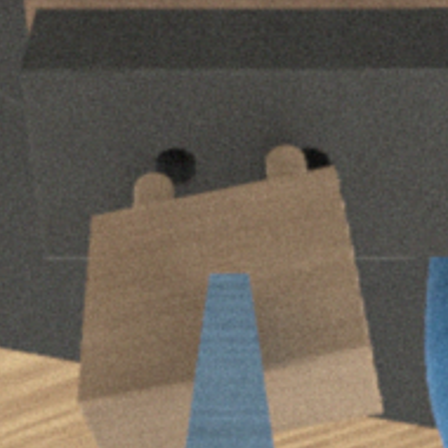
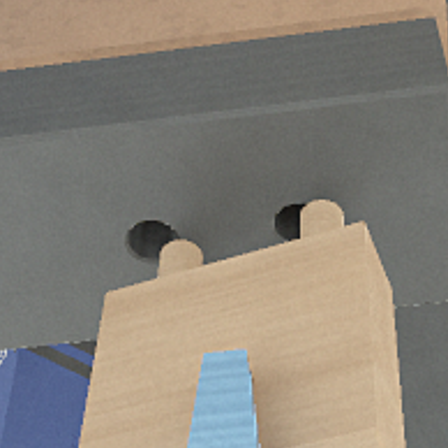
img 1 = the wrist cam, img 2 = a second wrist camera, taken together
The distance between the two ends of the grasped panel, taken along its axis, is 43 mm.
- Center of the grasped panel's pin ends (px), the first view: (219, 172)
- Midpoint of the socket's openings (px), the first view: (242, 167)
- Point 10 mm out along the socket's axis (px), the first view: (243, 213)
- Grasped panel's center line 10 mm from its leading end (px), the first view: (221, 218)
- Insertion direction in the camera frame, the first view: [-0.01, -0.60, 0.80]
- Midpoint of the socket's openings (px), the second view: (225, 233)
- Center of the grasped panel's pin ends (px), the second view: (250, 234)
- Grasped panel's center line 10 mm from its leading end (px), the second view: (248, 287)
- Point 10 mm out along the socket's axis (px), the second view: (224, 285)
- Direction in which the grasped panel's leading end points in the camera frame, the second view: [0.03, -0.61, 0.79]
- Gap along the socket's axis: 0.0009 m
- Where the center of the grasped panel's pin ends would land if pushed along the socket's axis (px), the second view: (250, 229)
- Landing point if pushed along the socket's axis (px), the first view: (219, 168)
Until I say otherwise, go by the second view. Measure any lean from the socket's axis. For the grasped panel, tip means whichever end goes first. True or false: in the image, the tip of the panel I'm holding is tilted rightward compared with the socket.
True
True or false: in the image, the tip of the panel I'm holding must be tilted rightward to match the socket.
False
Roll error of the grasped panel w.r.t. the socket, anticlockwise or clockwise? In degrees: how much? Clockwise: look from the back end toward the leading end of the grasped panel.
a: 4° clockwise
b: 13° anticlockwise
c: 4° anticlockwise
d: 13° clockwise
b
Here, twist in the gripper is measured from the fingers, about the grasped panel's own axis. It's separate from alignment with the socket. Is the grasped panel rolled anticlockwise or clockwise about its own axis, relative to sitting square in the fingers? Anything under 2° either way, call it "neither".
Anticlockwise
